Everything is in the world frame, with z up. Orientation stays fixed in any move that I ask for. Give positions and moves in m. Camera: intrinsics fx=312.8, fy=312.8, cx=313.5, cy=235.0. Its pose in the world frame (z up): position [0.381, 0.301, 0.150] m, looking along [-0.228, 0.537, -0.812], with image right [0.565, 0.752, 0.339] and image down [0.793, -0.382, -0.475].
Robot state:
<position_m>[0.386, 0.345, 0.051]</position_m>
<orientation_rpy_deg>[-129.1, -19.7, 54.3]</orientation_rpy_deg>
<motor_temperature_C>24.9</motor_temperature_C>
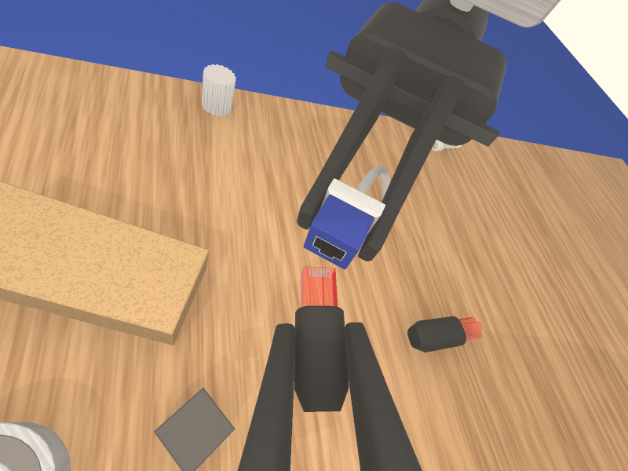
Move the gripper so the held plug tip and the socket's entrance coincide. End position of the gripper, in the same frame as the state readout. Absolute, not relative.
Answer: [0.381, 0.354, 0.052]

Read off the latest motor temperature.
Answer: 24.9 C
